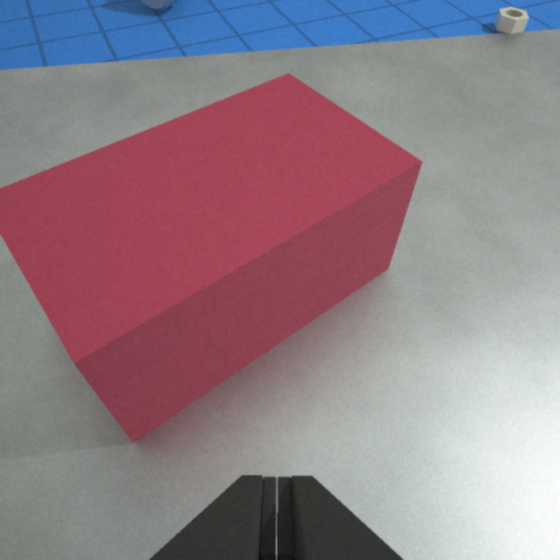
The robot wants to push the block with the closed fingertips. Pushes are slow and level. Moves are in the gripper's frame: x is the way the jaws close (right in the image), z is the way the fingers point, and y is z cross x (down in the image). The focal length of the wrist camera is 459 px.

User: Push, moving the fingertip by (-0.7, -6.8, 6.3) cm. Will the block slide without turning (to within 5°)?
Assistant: No.
